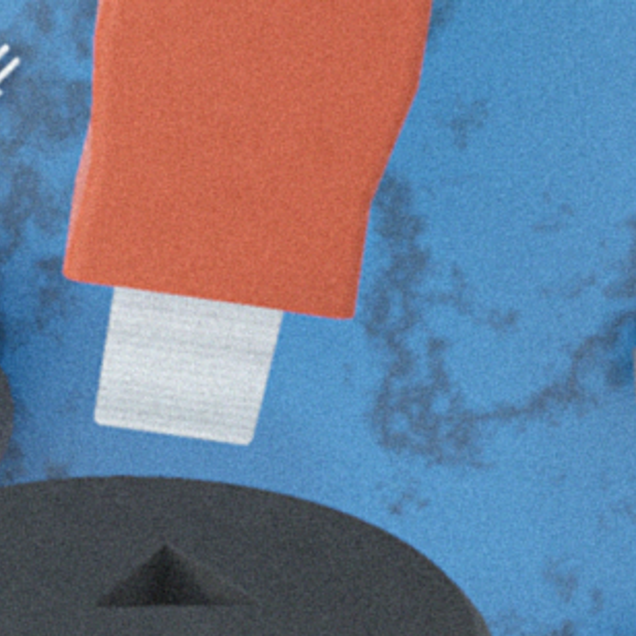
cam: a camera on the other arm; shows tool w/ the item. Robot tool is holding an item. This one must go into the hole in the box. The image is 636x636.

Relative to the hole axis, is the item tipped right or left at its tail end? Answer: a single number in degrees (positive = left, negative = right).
-8
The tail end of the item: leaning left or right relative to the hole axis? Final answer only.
Right
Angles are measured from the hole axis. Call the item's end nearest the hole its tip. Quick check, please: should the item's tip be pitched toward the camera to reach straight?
Yes
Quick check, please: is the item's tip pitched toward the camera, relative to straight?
No
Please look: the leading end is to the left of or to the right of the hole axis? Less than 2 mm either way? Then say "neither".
neither
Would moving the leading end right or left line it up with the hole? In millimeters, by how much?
Right, 1 mm
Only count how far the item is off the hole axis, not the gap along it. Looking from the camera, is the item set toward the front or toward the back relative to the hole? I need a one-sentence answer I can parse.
It is set toward the back.
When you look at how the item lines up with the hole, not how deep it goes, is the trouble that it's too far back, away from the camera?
Yes
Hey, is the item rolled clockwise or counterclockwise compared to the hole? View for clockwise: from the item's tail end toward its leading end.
Clockwise
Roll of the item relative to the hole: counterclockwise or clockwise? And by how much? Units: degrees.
Clockwise, 4 deg
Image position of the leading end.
(171, 414)
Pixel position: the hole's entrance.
(173, 583)
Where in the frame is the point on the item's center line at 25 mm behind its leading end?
(253, 2)
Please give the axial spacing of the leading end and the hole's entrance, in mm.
12 mm
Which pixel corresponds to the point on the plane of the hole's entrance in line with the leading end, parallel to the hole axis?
(164, 572)
